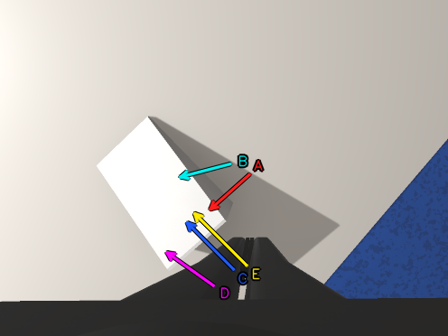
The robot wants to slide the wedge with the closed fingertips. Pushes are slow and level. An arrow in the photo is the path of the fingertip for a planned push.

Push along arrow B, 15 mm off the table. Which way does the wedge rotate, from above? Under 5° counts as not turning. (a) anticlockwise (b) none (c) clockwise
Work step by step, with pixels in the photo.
The push goes from (230, 163) to (180, 176).
In the photo, it goes mostly left.
The center of mass is at (173, 201).
The push's line passes above the center of mass.
Pushing left, above the center of mass, turns it counterclockwise.
Answer: a
